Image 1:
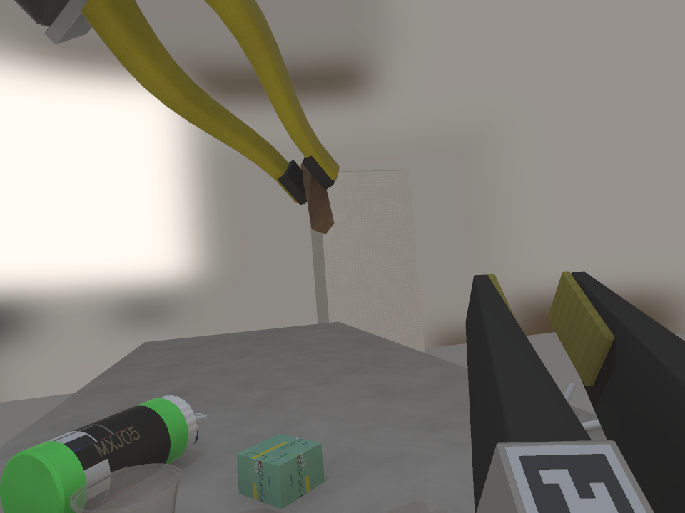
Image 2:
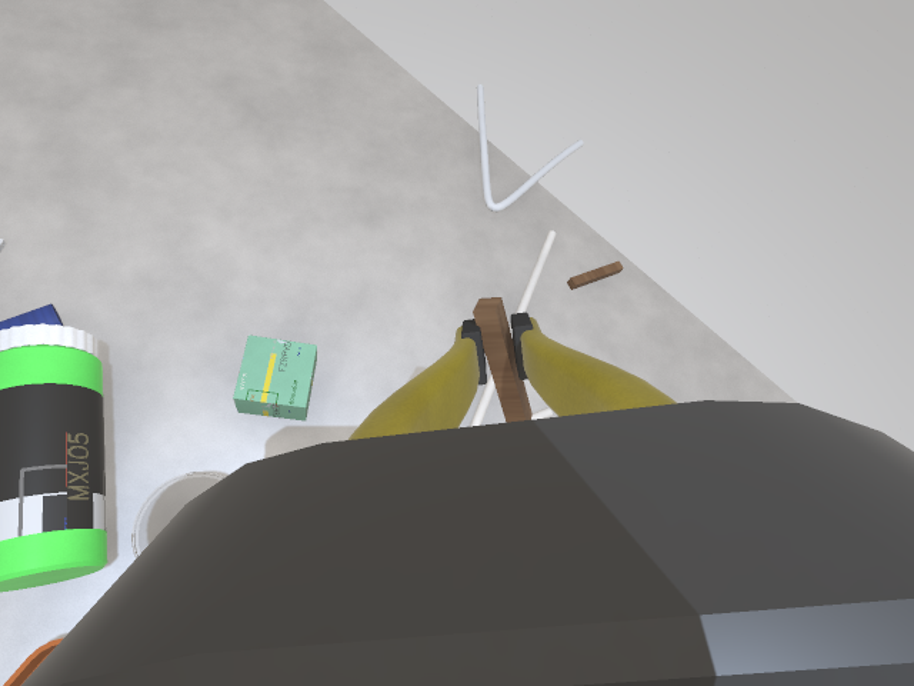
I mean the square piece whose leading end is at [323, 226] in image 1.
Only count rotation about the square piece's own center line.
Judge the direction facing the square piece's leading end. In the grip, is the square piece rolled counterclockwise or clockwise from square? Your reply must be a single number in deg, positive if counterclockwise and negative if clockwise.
19

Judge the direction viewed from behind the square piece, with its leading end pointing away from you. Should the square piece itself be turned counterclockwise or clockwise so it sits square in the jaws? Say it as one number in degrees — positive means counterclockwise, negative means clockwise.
19
